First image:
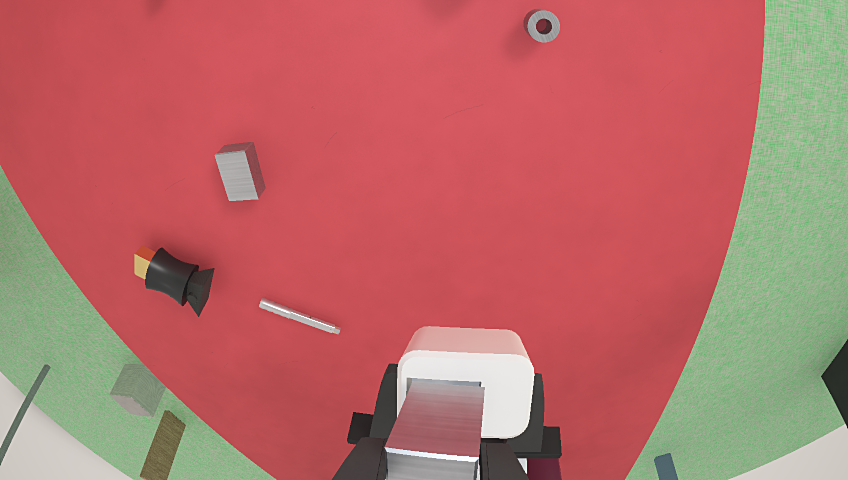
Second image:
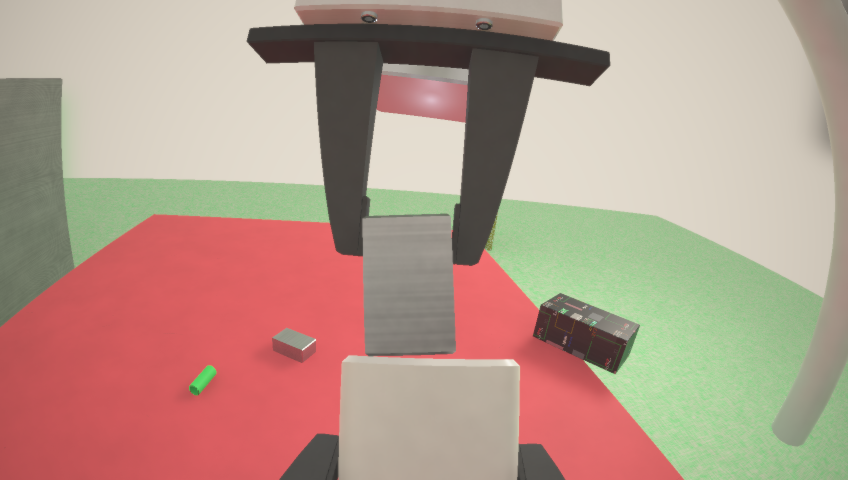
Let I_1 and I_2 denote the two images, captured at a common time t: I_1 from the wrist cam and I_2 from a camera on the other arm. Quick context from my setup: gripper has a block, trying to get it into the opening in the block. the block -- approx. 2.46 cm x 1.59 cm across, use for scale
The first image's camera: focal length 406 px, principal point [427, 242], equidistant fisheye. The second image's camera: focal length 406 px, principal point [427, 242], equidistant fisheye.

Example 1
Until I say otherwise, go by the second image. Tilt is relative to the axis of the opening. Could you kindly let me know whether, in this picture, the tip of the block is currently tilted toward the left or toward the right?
The tip is tilted toward the right.
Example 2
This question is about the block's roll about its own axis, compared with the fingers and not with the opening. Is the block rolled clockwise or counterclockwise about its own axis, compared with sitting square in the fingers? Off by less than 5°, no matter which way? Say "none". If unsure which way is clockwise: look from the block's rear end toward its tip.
none
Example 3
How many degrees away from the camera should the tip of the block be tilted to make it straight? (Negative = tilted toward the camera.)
-8°
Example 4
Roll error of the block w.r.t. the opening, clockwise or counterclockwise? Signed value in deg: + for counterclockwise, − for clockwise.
0
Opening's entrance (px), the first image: [442, 402]
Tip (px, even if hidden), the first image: [447, 402]
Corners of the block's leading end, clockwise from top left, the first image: [415, 382], [482, 387], [479, 421], [415, 415]
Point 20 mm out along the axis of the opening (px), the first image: [438, 428]
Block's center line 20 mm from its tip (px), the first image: [439, 436]
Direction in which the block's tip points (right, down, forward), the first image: [0.16, -0.17, 0.97]
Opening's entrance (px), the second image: [404, 358]
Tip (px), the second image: [411, 352]
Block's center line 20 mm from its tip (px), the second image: [409, 284]
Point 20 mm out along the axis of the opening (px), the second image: [406, 290]
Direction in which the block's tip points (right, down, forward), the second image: [0.03, 0.99, -0.17]
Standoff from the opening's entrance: 1.8 mm
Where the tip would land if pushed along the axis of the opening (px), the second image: [411, 359]
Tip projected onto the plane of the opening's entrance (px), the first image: [448, 400]
